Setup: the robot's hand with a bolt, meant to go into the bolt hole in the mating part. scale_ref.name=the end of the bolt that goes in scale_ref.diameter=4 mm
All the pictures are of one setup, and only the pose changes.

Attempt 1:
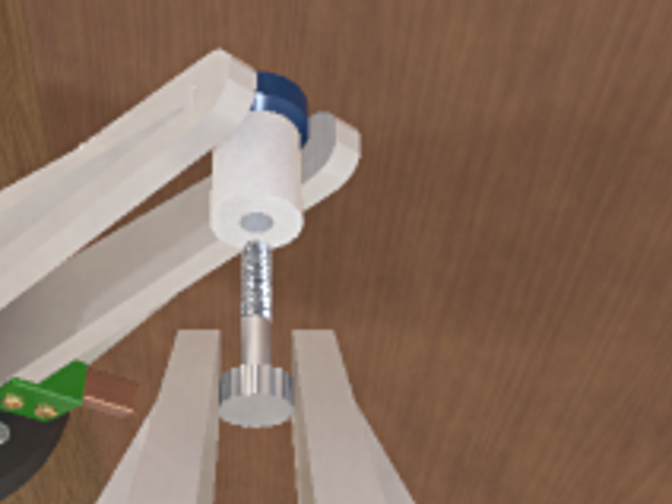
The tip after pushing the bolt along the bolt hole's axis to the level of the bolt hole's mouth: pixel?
(256, 223)
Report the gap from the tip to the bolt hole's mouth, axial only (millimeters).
4 mm

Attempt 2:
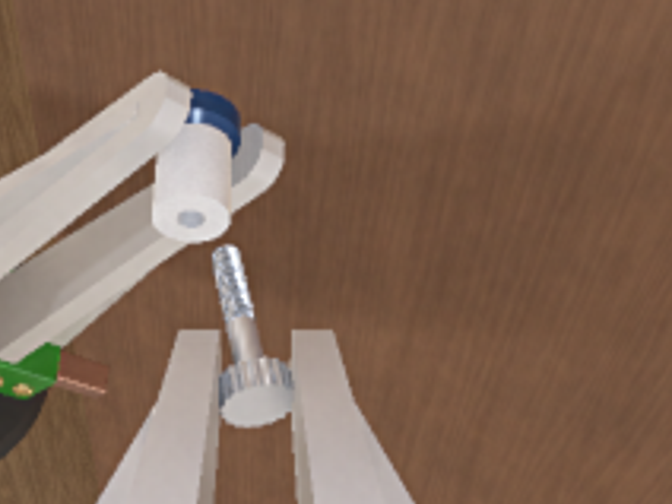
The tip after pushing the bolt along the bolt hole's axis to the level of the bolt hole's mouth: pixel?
(228, 148)
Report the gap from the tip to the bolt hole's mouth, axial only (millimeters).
20 mm

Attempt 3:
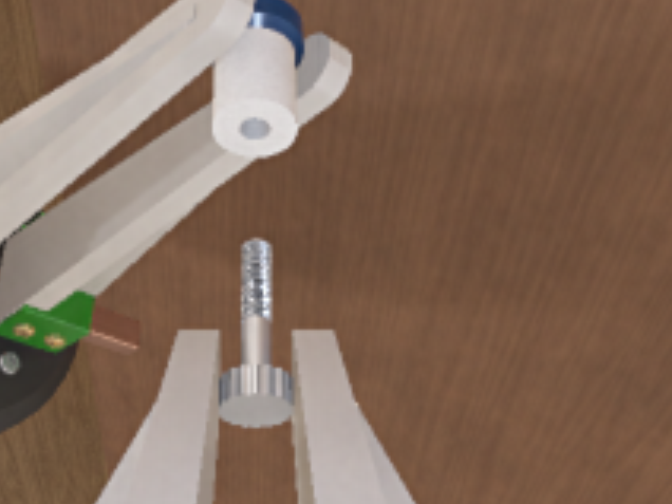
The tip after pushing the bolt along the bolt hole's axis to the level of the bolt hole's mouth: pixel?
(256, 128)
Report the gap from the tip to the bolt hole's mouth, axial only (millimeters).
22 mm

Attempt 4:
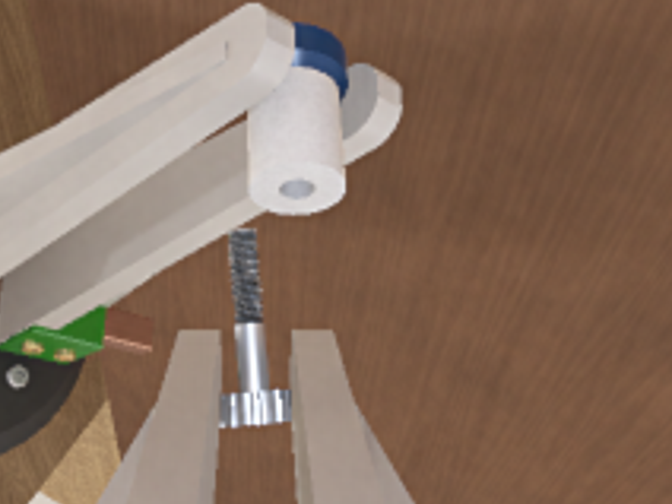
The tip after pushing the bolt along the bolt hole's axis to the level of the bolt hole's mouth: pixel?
(241, 192)
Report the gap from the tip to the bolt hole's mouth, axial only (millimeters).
6 mm

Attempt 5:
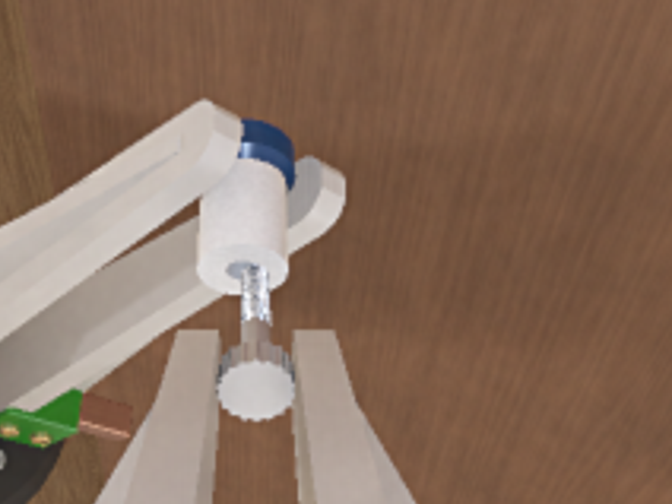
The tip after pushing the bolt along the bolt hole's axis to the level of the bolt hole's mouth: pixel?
(255, 270)
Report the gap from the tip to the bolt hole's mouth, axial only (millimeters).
1 mm

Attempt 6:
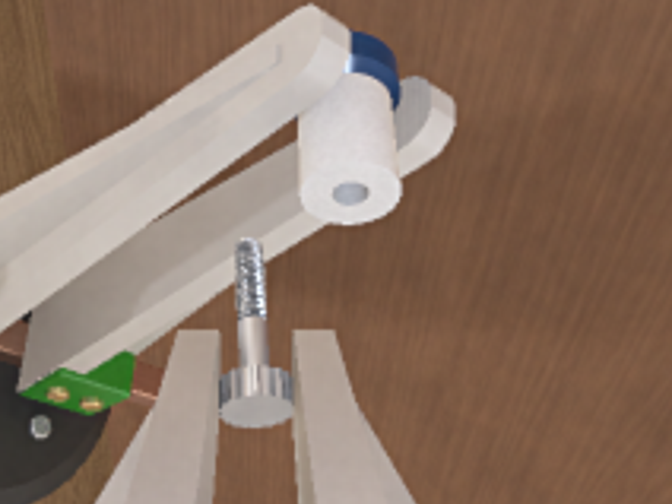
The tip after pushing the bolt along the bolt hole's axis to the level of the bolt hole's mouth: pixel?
(248, 244)
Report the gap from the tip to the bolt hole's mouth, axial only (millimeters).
0 mm

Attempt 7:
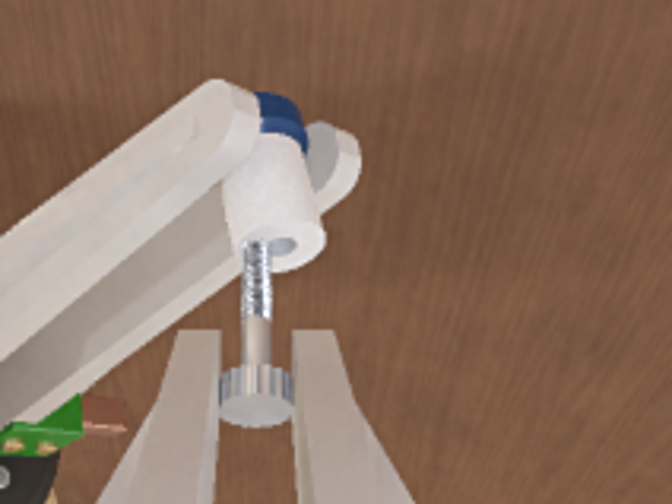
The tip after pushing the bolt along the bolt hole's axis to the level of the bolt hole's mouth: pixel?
(255, 244)
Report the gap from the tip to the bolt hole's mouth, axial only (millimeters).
1 mm

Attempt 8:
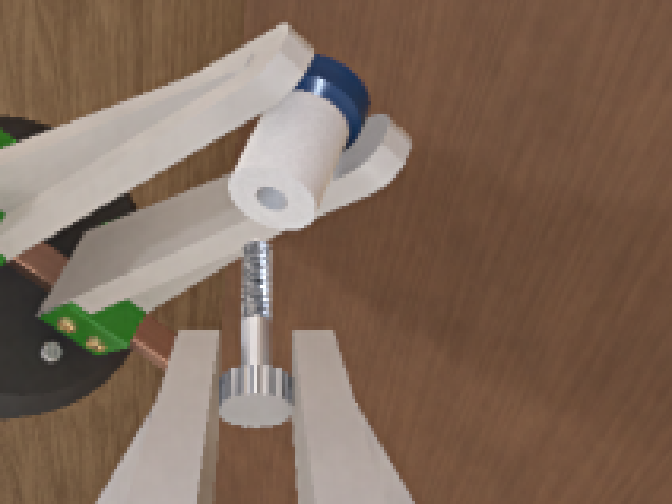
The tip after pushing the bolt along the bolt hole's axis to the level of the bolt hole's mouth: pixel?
(272, 211)
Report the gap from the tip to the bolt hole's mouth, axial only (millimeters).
7 mm
